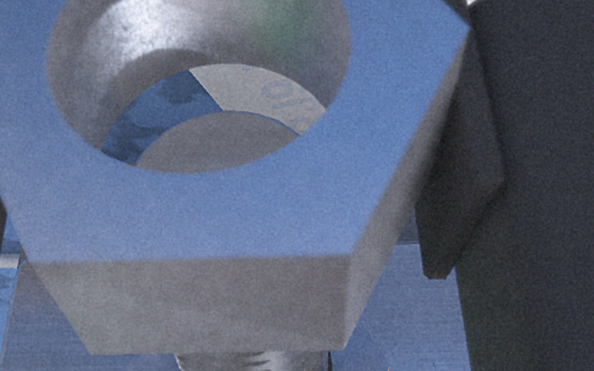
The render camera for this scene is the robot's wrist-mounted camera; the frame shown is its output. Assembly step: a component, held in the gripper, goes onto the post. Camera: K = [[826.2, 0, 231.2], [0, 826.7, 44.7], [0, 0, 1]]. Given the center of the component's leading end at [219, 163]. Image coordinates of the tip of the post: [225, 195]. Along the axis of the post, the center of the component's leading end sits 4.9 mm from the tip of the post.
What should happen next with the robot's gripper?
It's lined up and straight, so slide it straight on.
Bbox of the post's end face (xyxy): [127, 112, 324, 290]
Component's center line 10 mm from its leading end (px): [204, 77]
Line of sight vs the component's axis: 30°
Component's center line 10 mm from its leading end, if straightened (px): [204, 77]
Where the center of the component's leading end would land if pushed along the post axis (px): [226, 196]
